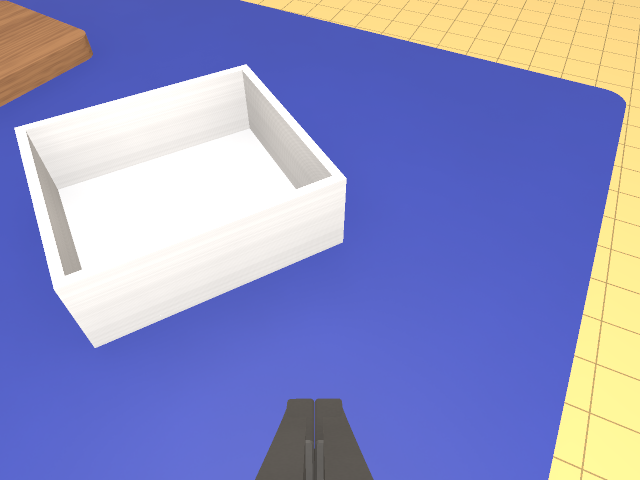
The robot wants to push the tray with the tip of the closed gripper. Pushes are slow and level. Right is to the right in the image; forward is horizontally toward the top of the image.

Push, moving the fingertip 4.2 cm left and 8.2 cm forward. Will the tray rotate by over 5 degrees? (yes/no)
no

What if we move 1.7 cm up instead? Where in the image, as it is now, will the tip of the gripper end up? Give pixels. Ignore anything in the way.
(314, 407)

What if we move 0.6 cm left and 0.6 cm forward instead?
(294, 411)
